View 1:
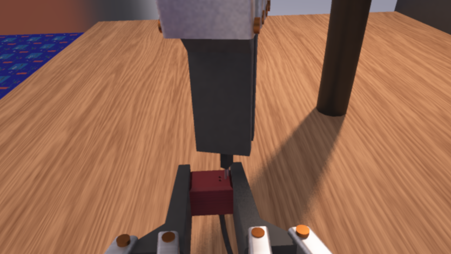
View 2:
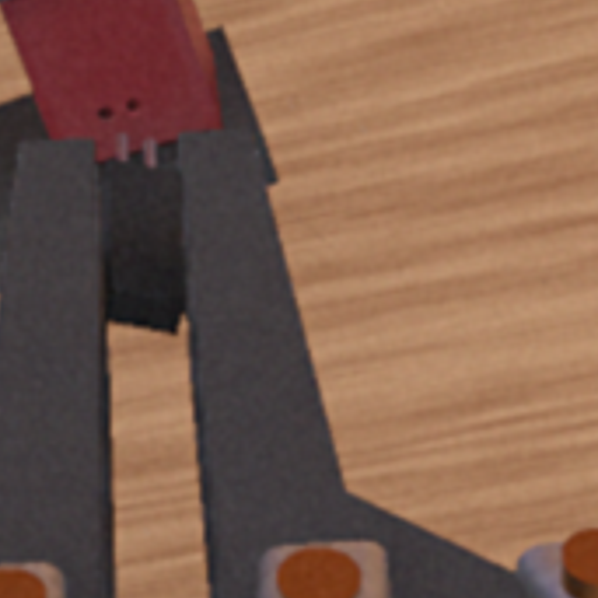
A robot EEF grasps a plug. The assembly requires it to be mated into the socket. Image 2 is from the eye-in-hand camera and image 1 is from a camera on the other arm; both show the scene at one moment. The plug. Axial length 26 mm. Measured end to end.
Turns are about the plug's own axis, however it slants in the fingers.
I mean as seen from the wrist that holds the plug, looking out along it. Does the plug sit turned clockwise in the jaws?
yes
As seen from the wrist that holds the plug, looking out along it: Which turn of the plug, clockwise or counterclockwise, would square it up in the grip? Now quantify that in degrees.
17° counterclockwise
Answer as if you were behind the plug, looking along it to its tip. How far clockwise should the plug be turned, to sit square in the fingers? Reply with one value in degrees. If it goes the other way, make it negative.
-17
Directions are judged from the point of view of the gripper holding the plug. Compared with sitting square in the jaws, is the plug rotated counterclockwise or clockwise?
clockwise
